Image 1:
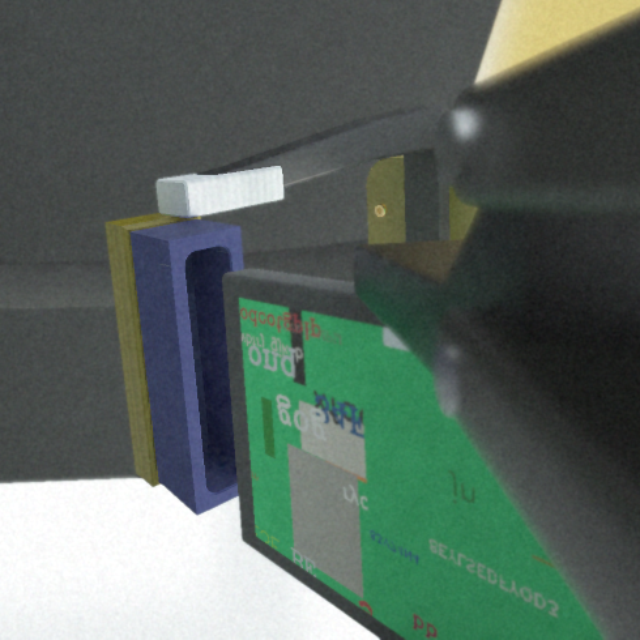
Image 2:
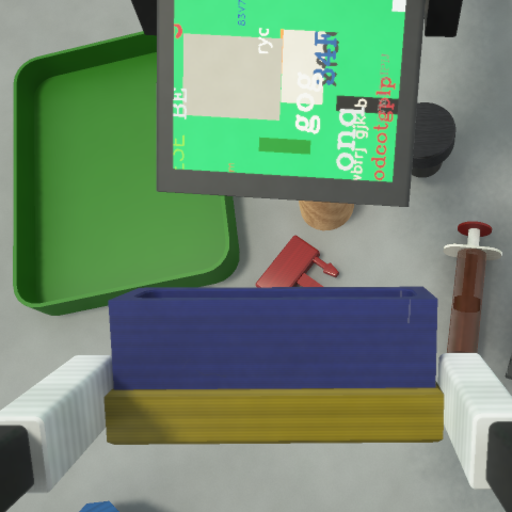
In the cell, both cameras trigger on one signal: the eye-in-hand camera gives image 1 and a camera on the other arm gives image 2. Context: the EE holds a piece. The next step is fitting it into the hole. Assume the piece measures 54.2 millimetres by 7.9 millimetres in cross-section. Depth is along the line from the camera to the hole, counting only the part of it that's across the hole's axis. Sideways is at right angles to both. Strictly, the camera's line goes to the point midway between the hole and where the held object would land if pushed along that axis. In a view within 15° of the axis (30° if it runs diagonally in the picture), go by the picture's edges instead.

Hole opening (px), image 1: [218, 373]
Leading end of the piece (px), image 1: [247, 406]
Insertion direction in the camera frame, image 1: [-0.56, -0.13, 0.82]
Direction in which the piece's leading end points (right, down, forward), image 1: [-0.58, -0.06, 0.81]
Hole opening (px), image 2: [277, 292]
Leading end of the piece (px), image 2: [283, 199]
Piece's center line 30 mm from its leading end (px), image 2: [289, 53]
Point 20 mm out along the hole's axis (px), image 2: [276, 197]
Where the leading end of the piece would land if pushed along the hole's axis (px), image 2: [285, 288]
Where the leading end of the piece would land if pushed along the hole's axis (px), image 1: [194, 377]
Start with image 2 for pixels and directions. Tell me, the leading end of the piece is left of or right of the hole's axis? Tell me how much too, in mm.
Right, 2 mm
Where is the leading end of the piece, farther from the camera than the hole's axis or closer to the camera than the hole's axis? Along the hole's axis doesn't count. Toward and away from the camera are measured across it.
Farther
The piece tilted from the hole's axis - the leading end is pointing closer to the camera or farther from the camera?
Farther
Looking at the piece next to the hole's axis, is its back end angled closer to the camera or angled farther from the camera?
Closer
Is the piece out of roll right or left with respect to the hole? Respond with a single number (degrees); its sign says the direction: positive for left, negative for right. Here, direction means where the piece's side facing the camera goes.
+3.2
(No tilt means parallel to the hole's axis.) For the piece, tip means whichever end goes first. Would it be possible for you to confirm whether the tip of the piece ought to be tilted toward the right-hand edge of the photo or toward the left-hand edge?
It ought to be tilted toward the right-hand edge.
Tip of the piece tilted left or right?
Left
